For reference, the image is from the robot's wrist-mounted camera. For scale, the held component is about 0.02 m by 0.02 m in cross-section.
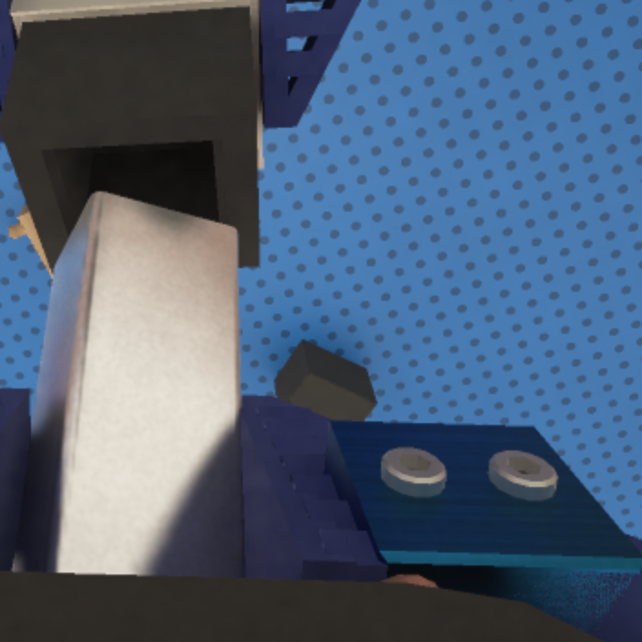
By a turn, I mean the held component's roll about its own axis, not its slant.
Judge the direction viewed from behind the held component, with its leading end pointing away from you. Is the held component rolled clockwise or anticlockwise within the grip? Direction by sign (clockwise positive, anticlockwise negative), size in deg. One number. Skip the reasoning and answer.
20
